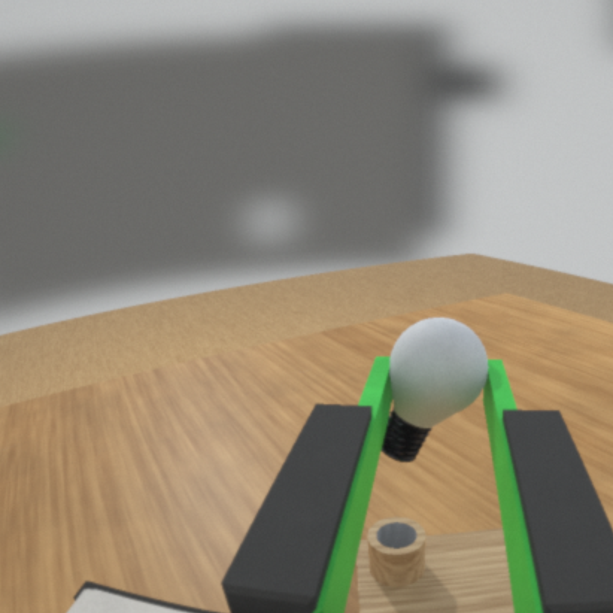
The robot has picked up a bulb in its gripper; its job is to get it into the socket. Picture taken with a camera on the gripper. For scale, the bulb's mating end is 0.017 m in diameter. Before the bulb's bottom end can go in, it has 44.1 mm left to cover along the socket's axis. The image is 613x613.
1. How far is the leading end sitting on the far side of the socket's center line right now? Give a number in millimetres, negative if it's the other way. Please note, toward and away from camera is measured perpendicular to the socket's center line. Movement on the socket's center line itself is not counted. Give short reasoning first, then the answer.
Leading end at [395, 450], socket at [396, 535]
Gap along the axis ≈ 44.1 mm
Pushed straight in, it lands at [397, 535]
Its miss has a component of 0.2 px closer to the camera
Scale that way ≈ 1.49 px/mm
Offset = 0.2 / 1.49 = 0.1 mm
=> -0.1
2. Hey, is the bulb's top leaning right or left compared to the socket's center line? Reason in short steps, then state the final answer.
Leading end at [395, 450]
50 mm back along its center line: [453, 338]
If it were straight, that would be at [394, 326]
The difference has a component of 58.8 px right
At about 2.85 px/mm, that's 58.8 / 2.85 = 20.6 mm
Its top leans asin(20.6 / 50) = 24° that way, so its leading end points left
=> right
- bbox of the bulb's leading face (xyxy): [377, 438, 413, 462]
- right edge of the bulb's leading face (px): [413, 456]
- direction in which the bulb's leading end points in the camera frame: [-0.42, 0.86, 0.30]
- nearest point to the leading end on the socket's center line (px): [395, 449]
